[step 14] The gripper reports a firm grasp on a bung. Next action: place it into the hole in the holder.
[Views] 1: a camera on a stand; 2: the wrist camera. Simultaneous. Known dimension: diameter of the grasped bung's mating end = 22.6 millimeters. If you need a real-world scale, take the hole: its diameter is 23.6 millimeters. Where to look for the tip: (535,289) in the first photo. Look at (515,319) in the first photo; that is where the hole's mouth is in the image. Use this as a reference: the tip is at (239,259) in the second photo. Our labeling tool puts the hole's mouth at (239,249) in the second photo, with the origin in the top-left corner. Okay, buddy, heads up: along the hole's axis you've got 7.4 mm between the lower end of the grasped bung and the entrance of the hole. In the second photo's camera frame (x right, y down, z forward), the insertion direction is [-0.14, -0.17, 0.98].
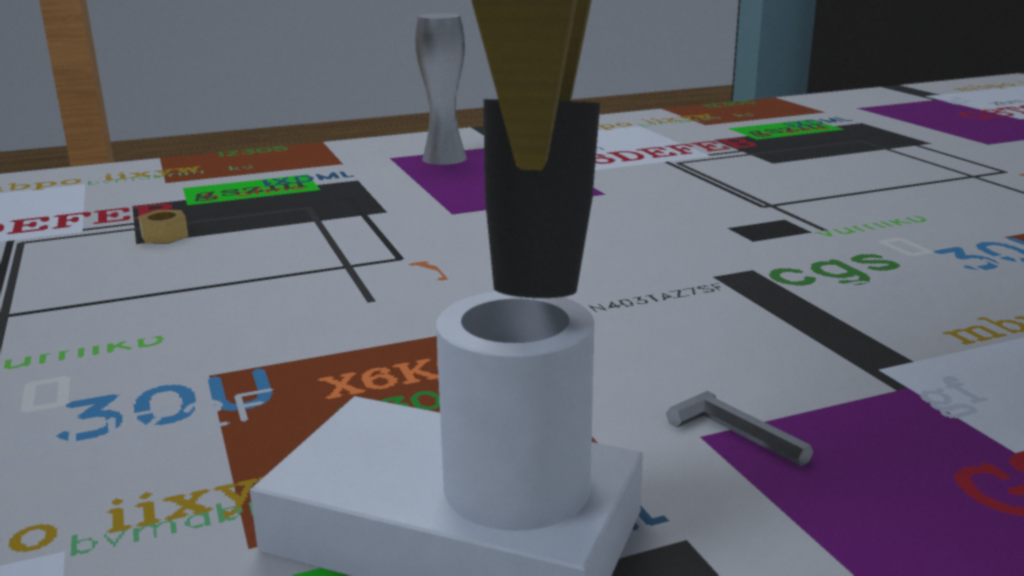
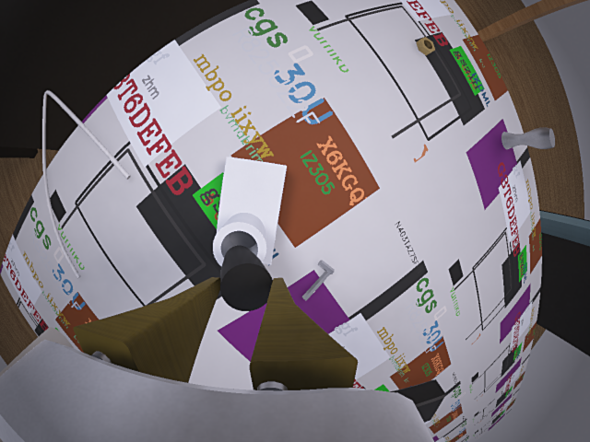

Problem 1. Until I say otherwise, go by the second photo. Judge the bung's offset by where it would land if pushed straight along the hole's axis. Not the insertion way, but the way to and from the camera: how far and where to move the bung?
4.1 mm closer to the camera

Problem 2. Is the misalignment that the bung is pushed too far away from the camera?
Yes

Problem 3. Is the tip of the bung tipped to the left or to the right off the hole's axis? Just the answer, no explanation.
Left

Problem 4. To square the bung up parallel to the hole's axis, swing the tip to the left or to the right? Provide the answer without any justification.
Right

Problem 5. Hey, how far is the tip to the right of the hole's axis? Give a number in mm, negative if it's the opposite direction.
1.6

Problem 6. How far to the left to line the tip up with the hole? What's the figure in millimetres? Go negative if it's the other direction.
1.6

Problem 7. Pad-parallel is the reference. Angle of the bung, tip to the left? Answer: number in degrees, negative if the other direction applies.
16
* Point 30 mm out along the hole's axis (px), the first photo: (513,186)
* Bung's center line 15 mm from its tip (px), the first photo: (537,219)
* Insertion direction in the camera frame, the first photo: [0.01, 0.93, 0.38]
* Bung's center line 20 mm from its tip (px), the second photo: (242,272)
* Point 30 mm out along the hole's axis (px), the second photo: (233,266)
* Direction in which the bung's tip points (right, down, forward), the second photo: [-0.31, -0.17, 0.93]
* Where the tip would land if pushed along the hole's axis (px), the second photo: (240,255)
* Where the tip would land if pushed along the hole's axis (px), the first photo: (535,320)

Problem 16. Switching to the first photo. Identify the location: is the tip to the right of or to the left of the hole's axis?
Right
